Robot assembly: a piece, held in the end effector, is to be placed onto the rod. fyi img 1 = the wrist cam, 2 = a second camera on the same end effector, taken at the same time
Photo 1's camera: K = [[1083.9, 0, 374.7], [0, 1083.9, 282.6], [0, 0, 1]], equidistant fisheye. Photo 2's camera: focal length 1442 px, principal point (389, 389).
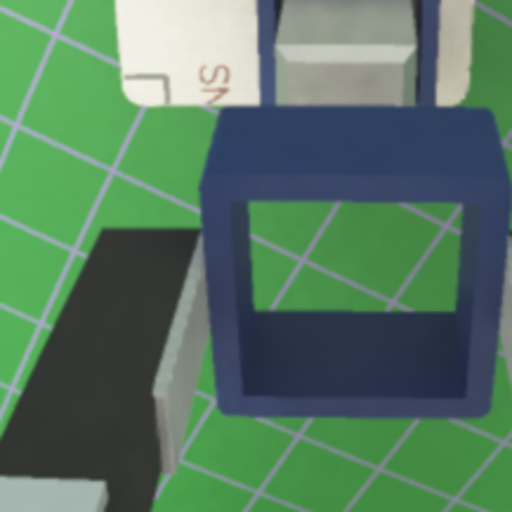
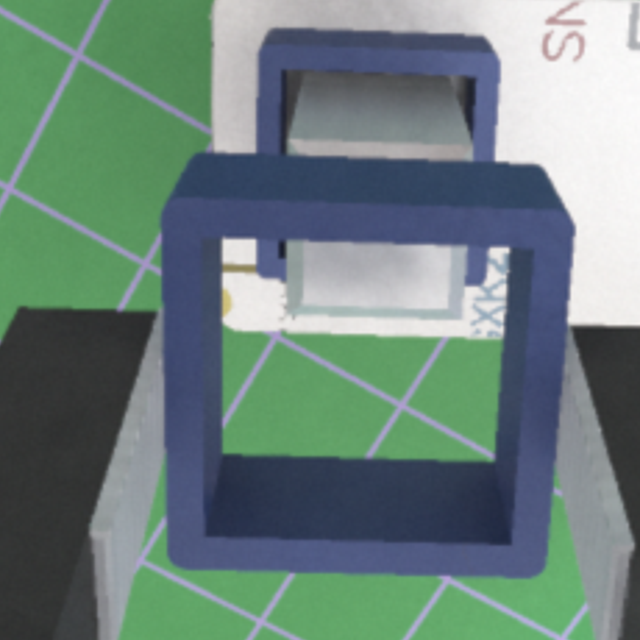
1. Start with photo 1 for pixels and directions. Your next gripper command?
It's lined up and straight, so guide it straight on.
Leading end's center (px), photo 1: (355, 224)
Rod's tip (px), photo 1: (345, 114)
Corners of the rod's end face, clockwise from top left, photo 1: (287, 61), (403, 62), (400, 165), (290, 164)
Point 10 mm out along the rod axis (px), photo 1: (344, 143)
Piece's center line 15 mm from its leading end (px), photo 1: (354, 292)
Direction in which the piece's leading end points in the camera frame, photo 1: [-0.01, -0.56, 0.83]
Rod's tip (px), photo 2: (377, 236)
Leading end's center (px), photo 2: (363, 329)
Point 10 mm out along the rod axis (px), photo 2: (378, 261)
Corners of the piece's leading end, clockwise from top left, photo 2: (186, 150), (550, 162), (524, 492), (190, 482)
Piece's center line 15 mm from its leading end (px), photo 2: (363, 386)
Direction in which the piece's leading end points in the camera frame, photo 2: [-0.02, -0.36, 0.93]
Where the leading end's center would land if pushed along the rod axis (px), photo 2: (363, 236)
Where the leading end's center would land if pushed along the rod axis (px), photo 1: (356, 114)
